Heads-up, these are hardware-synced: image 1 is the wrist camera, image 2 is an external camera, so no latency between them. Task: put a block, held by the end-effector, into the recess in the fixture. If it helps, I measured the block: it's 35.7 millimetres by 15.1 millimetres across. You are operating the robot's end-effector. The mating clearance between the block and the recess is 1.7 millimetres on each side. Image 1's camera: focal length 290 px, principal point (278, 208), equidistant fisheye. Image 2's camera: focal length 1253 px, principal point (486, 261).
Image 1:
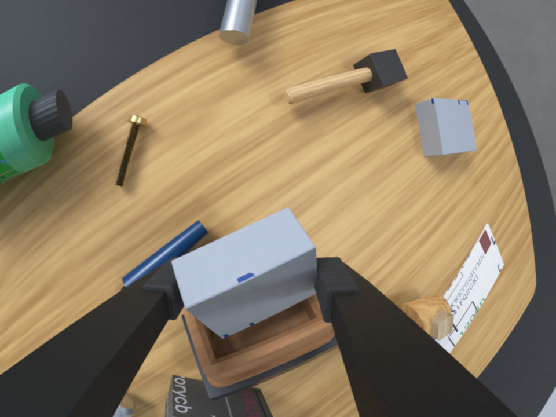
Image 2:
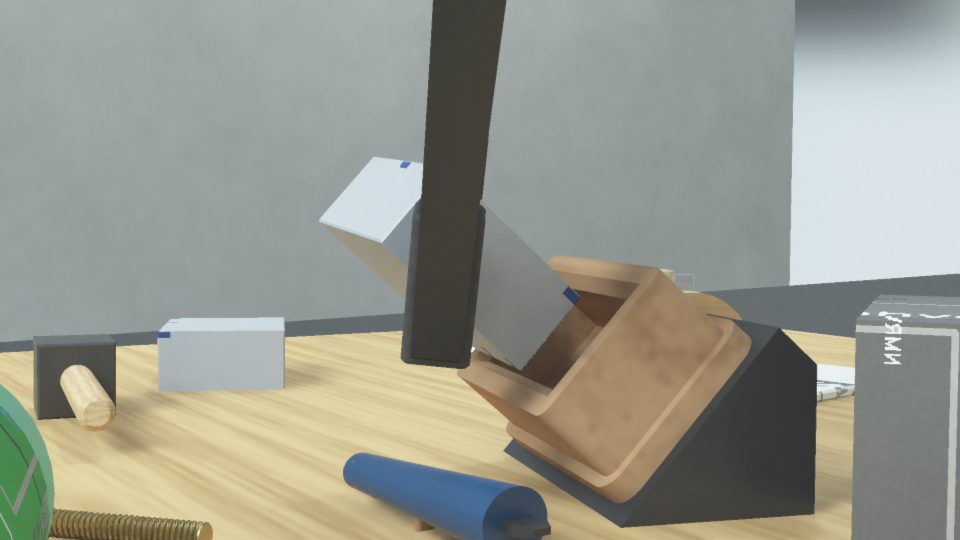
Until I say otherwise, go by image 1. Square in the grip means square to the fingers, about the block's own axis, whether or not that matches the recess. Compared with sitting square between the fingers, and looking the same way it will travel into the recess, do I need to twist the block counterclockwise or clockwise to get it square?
clockwise
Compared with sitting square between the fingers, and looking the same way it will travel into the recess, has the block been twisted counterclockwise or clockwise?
counterclockwise
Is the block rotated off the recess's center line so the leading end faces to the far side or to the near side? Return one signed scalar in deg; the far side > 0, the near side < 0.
2
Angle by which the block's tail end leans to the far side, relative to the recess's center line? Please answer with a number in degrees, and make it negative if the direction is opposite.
-2
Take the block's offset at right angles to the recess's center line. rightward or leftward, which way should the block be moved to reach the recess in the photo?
leftward
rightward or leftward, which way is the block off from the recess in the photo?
rightward
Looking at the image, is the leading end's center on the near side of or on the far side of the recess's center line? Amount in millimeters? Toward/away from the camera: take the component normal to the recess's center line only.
far side, 4 mm
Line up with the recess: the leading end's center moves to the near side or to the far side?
near side
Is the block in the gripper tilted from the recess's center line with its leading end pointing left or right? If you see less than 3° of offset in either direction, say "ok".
right
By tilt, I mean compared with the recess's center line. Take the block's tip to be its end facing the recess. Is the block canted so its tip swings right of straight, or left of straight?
Right
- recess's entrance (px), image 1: (257, 315)
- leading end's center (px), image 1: (261, 298)
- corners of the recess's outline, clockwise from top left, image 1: (198, 312), (294, 274), (317, 315), (214, 358)
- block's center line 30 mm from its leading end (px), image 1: (240, 257)
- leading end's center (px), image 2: (507, 316)
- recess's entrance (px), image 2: (547, 326)
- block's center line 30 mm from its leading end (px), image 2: (383, 200)
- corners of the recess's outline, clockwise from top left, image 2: (545, 277), (626, 292), (551, 384), (480, 354)
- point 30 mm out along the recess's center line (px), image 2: (419, 208)
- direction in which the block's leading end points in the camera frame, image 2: [0.68, 0.64, 0.36]
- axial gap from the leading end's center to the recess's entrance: 6 mm
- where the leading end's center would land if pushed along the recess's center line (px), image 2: (530, 337)
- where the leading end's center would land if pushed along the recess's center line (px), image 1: (262, 304)
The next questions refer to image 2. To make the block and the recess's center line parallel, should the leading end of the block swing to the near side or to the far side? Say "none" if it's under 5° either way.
near side
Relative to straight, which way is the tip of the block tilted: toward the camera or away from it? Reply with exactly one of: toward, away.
away
